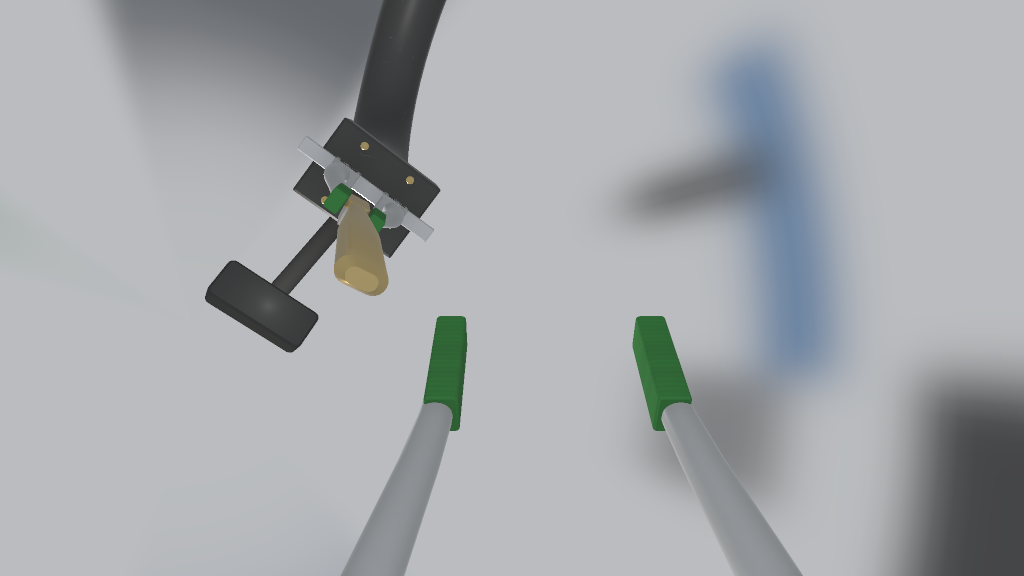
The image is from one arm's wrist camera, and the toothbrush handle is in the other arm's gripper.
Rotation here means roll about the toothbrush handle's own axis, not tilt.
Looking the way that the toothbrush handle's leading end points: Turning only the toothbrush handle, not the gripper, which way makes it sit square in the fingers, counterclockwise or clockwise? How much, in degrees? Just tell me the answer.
Counterclockwise, 8 degrees
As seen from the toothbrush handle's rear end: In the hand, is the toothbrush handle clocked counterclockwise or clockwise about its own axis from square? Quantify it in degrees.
Clockwise, 8 degrees
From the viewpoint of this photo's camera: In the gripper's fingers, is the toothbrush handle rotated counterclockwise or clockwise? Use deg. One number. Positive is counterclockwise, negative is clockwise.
8
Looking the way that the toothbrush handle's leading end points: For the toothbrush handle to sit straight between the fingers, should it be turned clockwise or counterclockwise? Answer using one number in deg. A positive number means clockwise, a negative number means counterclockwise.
-8
